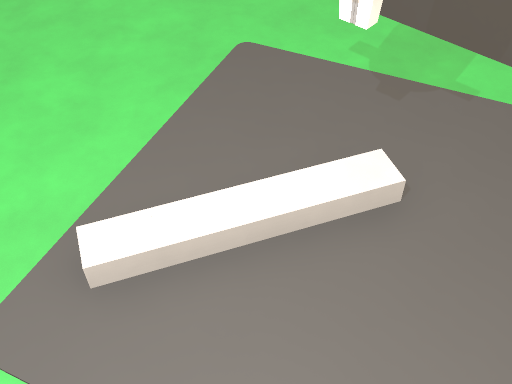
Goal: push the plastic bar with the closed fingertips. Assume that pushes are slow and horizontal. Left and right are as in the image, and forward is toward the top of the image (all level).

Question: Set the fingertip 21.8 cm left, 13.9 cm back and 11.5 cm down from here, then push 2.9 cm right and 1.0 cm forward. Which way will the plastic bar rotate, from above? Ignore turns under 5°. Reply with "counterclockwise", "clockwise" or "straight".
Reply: straight
